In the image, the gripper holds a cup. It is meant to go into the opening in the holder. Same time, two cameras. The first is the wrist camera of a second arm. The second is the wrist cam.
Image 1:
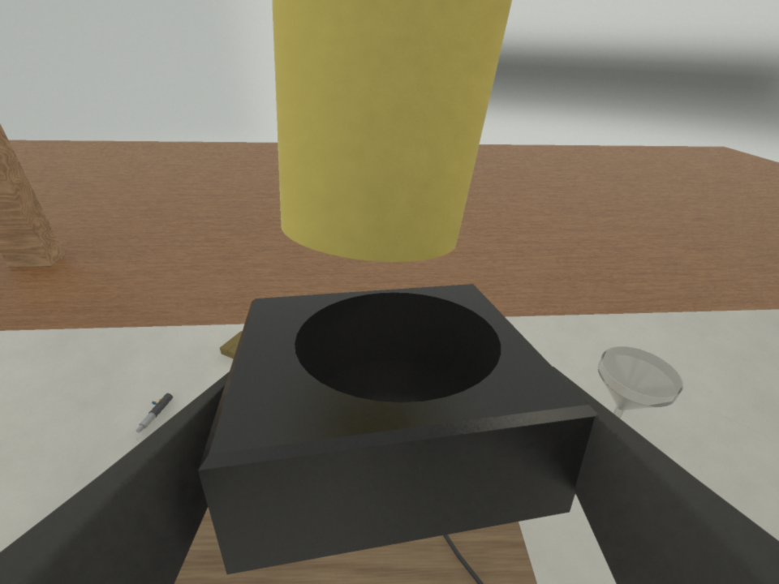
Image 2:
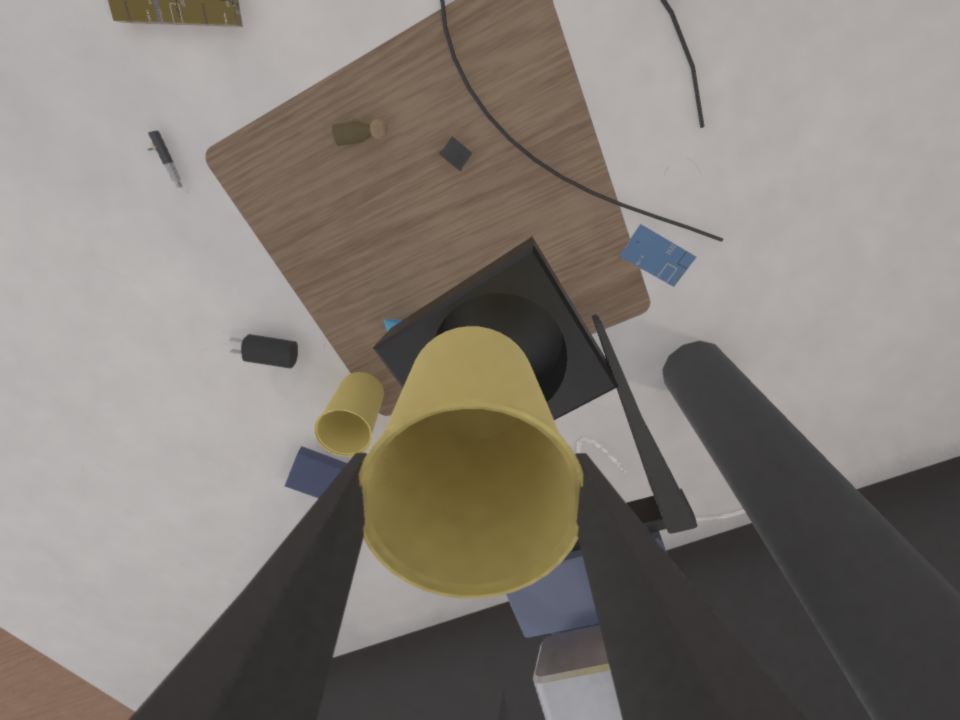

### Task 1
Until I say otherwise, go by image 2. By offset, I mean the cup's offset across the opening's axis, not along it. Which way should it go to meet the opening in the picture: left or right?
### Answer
Right
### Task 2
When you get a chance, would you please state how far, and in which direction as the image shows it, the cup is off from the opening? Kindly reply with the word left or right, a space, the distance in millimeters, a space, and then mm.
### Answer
left 8 mm
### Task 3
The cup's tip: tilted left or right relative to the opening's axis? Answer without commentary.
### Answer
left
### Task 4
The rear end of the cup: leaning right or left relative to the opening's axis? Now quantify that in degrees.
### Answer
6 degrees right
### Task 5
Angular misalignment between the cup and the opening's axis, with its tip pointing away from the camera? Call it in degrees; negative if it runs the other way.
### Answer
2
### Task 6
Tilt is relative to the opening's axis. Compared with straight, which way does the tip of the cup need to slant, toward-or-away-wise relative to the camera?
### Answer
Toward the camera
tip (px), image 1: (370, 229)
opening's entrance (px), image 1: (397, 334)
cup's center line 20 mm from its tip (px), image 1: (378, 150)
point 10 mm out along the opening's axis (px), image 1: (398, 303)
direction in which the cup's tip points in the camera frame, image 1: [-0.11, 0.89, 0.43]
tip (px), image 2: (471, 386)
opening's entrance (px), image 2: (498, 359)
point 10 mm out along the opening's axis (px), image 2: (497, 368)
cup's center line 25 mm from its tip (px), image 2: (471, 415)
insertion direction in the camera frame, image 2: [0.09, -0.35, 0.93]
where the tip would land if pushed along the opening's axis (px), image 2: (479, 358)
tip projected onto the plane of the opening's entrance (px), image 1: (371, 327)
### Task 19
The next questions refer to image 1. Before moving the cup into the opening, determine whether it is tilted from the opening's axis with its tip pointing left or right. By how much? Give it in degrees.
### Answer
6 degrees left
